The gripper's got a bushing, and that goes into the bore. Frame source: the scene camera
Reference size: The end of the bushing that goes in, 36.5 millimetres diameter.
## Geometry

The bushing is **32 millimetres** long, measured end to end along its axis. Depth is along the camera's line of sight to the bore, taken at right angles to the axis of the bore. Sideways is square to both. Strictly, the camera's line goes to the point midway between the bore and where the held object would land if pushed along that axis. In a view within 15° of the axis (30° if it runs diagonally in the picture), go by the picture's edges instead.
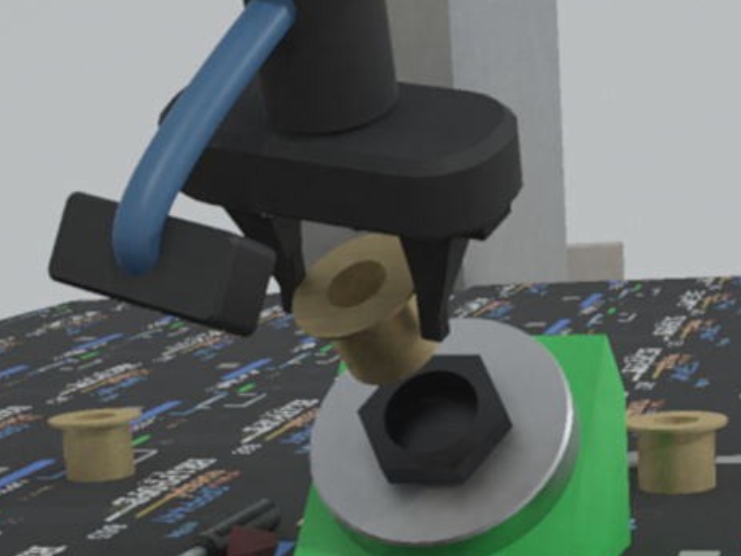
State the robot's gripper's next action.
Tilt the bushing's rear end 4 deg right and 11 deg toward the camera, pivoting on its leading end. Shift the bushing 1.6 mm right and 1.5 mm away from the camera. Then slide it straight in.
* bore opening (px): (430, 410)
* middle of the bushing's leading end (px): (394, 347)
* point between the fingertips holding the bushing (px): (365, 322)
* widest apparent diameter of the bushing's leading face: 102 px
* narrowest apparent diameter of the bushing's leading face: 63 px
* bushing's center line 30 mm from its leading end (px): (358, 288)
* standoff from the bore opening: 44.0 mm
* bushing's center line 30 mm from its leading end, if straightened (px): (368, 295)
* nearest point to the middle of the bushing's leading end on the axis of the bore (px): (396, 342)
